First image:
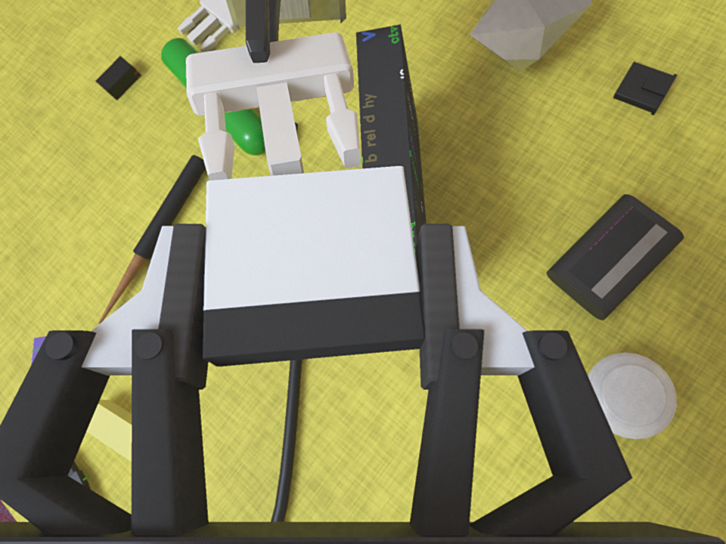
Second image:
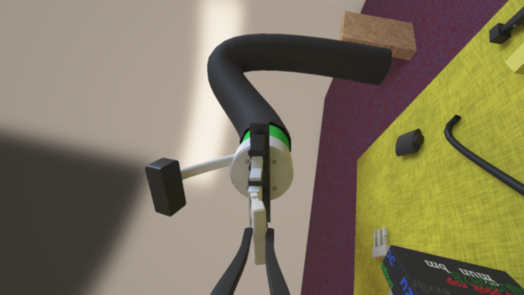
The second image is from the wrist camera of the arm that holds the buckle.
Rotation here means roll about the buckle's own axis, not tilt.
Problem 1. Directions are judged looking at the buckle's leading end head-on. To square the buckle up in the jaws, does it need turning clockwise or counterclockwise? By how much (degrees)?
counterclockwise, 1°

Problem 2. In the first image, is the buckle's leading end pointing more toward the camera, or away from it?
toward
